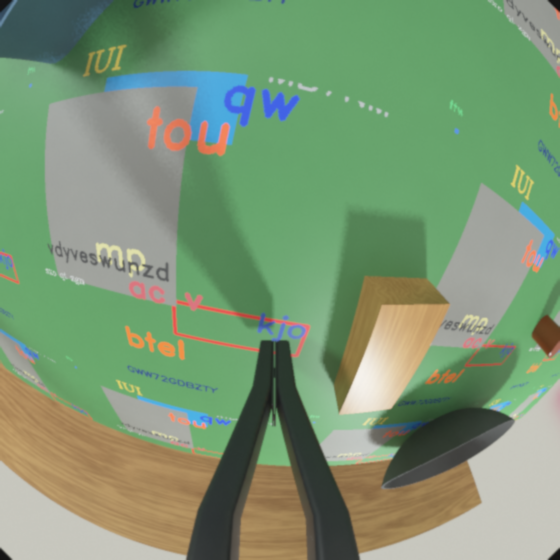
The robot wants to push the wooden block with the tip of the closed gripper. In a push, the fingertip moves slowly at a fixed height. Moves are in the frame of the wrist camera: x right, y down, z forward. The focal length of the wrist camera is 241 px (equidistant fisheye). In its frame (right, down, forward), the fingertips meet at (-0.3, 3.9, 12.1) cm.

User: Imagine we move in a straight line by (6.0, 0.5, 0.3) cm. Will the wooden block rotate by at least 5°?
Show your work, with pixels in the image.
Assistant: The push goes from (274, 354) to (379, 356).
In the image, it goes mostly right.
The center of mass is at (382, 355).
The push's line passes through the center of mass.
Pushing right, through the center of mass, slides it with almost no turn.
Answer: No.
